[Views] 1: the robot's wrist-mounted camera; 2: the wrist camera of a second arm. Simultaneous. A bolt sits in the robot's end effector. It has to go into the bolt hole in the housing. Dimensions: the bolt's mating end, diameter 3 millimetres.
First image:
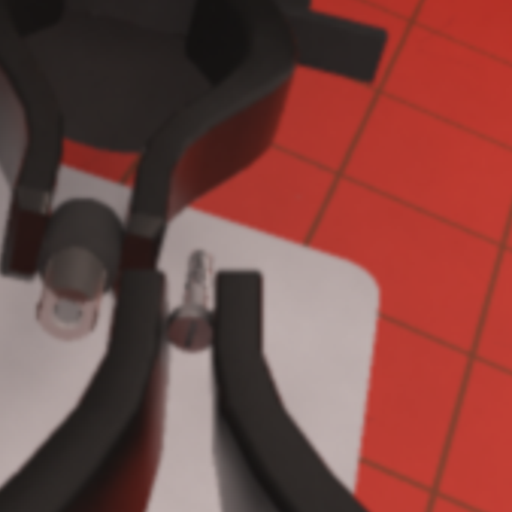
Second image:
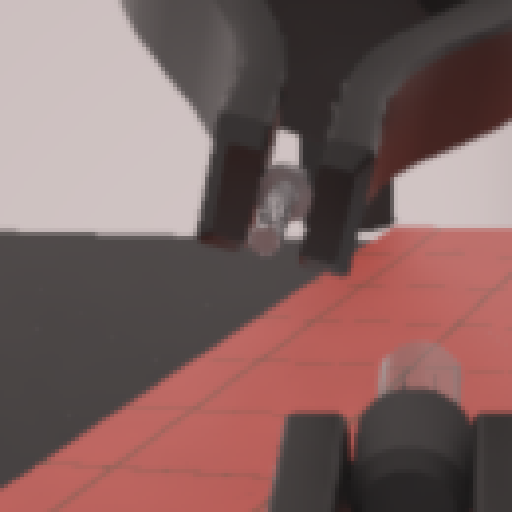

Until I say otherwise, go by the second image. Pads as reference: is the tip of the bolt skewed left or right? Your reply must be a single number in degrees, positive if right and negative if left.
-3

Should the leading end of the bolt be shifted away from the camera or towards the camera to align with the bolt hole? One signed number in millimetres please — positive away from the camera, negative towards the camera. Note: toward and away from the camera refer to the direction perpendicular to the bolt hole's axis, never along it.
10.0
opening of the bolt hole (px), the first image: x=66, y=314
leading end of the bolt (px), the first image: x=201, y=258
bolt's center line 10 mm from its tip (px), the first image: x=194, y=305
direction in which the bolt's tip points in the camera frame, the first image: [0.05, -0.60, 0.80]
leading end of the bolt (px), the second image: x=264, y=241
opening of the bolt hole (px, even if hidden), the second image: x=421, y=377
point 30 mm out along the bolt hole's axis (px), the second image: x=432, y=250
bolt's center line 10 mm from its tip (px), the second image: x=279, y=207
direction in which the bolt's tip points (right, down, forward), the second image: [-0.05, 0.48, -0.88]
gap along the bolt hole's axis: 2.0 mm
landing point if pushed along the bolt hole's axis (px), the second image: x=261, y=250
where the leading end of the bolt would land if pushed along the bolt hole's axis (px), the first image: x=201, y=250

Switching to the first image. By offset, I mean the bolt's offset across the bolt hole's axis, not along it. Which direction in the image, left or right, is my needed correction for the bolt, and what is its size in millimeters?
Left, 15.6 mm

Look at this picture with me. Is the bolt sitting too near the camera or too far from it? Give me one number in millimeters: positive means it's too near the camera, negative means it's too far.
+12.1 mm
